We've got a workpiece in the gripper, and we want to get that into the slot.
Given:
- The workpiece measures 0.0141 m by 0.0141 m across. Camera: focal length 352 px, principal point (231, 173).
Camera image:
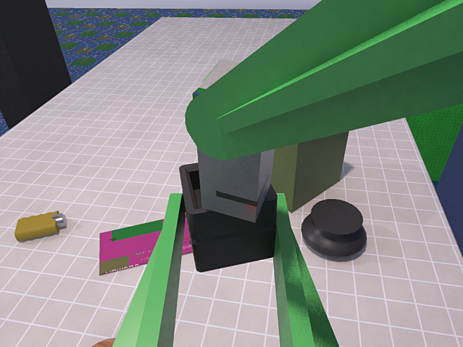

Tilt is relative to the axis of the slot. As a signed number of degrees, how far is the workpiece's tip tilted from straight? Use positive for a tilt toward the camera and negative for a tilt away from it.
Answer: -10°

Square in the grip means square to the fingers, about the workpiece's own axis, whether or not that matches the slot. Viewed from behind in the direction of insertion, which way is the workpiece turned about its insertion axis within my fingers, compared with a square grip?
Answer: Anticlockwise

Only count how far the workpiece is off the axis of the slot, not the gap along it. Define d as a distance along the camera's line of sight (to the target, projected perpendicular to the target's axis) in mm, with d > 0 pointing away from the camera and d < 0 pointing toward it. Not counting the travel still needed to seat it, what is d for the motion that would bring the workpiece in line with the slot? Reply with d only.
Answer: 10

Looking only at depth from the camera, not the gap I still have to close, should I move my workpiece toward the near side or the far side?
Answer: Toward the far side.

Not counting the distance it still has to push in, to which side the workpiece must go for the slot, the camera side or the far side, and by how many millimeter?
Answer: To the far side, 10 mm.

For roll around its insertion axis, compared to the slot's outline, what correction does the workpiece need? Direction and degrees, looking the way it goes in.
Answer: Counterclockwise 33°

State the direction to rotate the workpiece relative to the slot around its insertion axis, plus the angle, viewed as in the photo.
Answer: counterclockwise, 33°

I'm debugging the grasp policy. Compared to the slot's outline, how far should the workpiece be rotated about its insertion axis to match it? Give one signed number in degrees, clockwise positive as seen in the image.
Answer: -33°

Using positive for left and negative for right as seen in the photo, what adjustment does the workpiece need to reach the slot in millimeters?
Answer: +3 mm

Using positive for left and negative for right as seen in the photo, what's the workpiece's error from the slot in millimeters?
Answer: -3 mm

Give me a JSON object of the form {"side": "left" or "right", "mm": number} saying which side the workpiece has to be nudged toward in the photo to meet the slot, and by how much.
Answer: {"side": "left", "mm": 3}

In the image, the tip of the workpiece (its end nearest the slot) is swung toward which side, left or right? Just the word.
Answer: left
